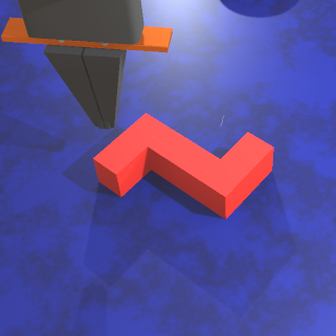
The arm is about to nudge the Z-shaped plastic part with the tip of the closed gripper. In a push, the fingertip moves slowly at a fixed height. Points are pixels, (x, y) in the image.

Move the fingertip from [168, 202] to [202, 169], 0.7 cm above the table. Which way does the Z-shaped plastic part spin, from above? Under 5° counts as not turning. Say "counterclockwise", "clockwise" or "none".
counterclockwise
